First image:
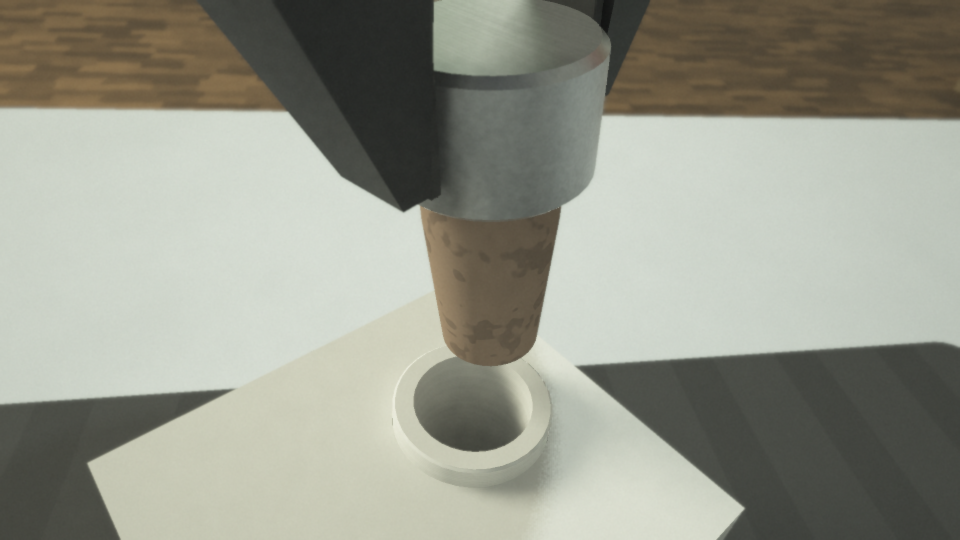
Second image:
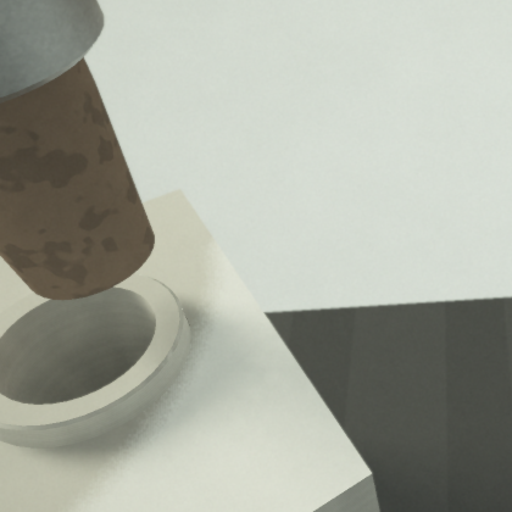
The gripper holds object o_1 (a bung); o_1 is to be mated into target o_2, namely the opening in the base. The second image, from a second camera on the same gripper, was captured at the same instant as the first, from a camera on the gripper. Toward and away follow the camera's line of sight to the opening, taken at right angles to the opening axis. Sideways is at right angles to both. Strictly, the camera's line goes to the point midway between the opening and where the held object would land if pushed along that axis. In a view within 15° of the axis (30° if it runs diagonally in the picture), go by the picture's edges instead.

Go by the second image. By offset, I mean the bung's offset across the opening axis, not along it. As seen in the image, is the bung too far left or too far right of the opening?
Too far right
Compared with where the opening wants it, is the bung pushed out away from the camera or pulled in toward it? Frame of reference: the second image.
Pushed out
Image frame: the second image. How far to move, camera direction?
3.6 mm toward the camera.
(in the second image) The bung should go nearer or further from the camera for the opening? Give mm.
Nearer, 3.6 mm.
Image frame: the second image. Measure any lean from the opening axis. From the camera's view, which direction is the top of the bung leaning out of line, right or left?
Left
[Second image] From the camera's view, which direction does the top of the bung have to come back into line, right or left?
Right
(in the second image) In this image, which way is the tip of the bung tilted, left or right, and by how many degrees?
Right, 4 degrees
